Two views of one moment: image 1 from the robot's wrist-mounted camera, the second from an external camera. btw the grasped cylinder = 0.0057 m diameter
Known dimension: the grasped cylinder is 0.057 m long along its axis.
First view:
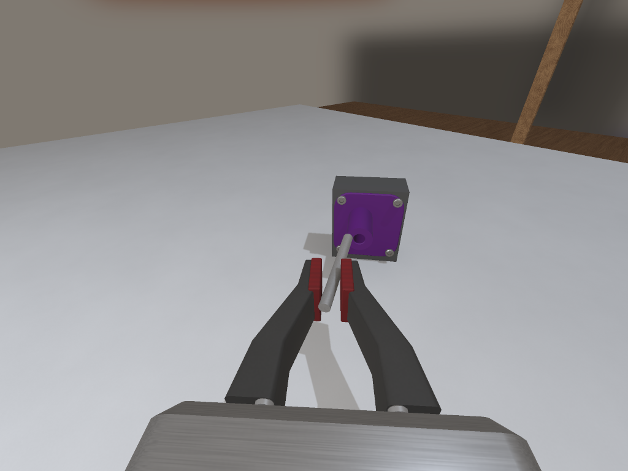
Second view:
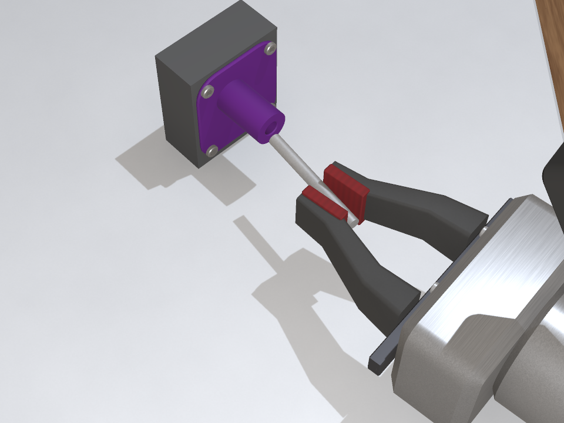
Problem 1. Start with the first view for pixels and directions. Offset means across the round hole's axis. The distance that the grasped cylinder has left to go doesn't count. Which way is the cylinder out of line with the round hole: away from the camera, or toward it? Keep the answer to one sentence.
It is out of line toward the camera.
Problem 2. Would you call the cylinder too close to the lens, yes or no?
Yes
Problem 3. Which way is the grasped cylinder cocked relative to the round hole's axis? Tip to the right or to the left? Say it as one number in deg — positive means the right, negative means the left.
7
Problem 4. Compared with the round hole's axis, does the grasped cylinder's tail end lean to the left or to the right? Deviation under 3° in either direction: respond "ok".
left
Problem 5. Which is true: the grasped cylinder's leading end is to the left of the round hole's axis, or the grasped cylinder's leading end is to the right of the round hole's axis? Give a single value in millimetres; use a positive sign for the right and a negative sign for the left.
-7.1
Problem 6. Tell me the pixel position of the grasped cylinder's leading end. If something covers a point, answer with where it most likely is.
(348, 237)
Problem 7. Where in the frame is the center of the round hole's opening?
(359, 239)
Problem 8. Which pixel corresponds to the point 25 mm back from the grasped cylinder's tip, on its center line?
(339, 263)
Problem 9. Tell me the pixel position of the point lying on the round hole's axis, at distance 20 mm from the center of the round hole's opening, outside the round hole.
(358, 258)
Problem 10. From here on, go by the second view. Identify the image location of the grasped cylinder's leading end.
(274, 138)
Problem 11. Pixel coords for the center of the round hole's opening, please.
(271, 128)
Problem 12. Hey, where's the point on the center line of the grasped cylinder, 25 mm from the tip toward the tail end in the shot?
(307, 174)
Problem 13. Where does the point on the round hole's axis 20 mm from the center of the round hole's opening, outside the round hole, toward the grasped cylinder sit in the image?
(301, 153)
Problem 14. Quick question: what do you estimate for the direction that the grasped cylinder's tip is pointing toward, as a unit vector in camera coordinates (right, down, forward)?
[-0.60, -0.67, 0.45]
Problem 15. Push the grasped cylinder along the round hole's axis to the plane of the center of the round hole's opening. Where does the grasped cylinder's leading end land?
(260, 127)
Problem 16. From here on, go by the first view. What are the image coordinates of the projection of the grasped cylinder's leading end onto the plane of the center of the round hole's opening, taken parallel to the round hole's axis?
(348, 229)
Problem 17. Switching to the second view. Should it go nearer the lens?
No
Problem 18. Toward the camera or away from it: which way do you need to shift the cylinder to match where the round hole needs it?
Away
